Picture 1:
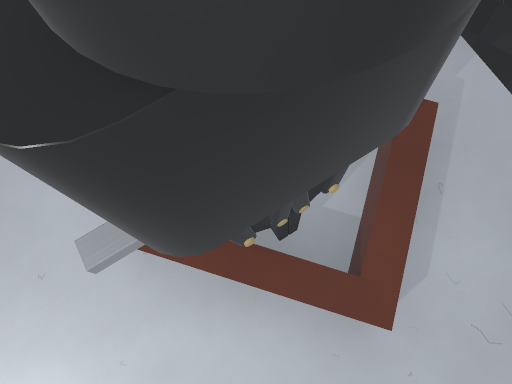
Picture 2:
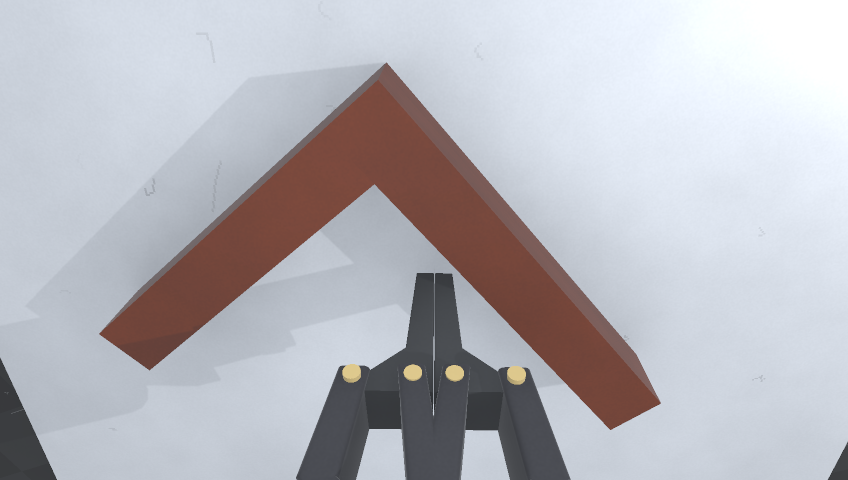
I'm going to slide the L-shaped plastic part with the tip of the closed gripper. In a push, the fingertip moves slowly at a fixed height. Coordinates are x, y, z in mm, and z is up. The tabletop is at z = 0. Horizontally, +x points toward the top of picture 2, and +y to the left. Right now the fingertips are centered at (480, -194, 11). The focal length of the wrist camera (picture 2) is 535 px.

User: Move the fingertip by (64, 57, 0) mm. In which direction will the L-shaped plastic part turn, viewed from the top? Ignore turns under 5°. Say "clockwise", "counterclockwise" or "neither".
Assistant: neither

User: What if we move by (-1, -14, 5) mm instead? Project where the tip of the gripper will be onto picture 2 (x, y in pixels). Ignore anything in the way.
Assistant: (480, 303)

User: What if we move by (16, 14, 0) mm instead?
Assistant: (390, 247)

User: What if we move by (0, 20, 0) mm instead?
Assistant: (372, 291)
